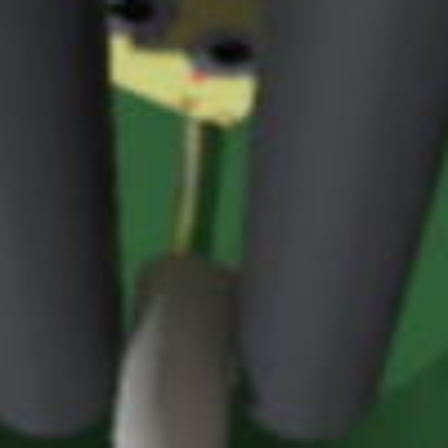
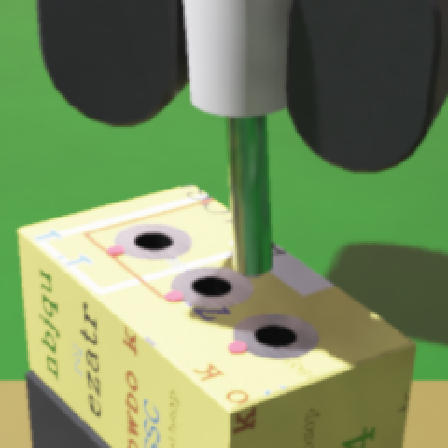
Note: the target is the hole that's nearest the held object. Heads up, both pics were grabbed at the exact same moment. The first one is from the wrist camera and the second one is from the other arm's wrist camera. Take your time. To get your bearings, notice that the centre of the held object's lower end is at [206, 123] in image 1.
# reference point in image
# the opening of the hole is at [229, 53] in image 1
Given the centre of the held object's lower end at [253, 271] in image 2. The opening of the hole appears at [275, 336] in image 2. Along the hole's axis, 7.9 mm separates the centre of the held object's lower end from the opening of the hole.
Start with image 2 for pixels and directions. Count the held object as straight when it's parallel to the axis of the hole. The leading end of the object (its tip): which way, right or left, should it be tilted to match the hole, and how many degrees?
Left, 5°

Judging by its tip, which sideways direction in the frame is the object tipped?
Right

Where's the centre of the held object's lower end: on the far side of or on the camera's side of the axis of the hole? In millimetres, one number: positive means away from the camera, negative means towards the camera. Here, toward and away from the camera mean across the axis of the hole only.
-0.6

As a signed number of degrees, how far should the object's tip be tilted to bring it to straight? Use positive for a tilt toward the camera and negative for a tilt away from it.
-2°

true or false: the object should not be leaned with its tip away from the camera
false
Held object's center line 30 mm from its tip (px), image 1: [175, 392]
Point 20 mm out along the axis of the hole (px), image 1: [230, 221]
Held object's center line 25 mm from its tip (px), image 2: [241, 20]
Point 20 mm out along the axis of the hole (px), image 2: [285, 159]
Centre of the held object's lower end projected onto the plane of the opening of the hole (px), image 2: [250, 337]
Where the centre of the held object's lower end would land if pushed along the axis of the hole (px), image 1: [206, 60]
